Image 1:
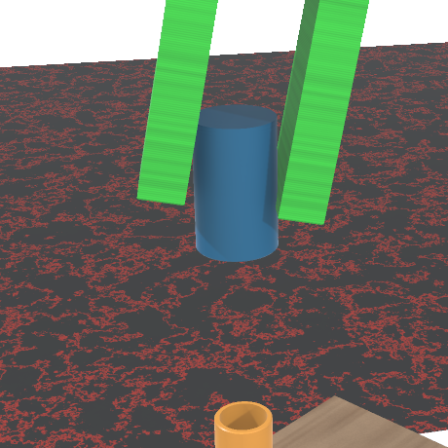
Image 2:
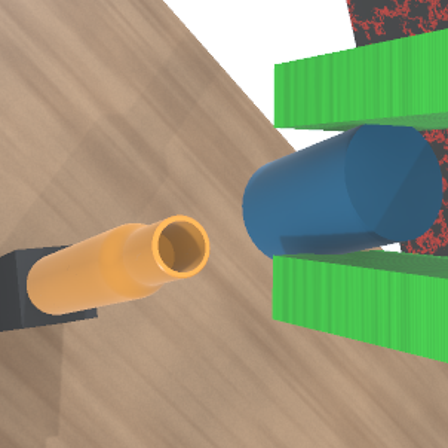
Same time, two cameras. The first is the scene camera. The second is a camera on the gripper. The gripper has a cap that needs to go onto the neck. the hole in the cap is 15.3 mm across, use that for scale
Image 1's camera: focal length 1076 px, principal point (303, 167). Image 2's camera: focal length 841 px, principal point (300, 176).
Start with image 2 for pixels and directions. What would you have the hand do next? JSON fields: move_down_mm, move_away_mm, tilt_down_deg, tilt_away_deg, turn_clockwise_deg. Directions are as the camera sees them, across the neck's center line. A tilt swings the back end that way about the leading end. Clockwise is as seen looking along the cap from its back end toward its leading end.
{"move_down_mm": 0.4, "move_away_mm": -0.1, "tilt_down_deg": 0, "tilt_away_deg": 0, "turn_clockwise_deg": 0}
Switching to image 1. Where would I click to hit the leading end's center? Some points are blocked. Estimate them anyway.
(237, 245)
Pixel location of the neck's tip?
(243, 416)
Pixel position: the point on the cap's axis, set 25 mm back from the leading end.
(234, 135)
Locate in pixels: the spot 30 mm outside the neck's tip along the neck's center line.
(240, 299)
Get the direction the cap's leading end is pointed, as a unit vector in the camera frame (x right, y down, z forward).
[0.00, 0.94, 0.33]
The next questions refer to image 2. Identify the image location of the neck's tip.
(182, 246)
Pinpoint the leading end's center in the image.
(287, 211)
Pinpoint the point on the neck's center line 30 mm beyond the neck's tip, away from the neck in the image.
(250, 225)
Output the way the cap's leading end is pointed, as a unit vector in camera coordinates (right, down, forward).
[-0.54, 0.19, 0.82]
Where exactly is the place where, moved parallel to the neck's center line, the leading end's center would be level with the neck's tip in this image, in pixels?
(182, 244)
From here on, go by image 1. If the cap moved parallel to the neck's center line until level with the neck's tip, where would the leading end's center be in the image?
(241, 416)
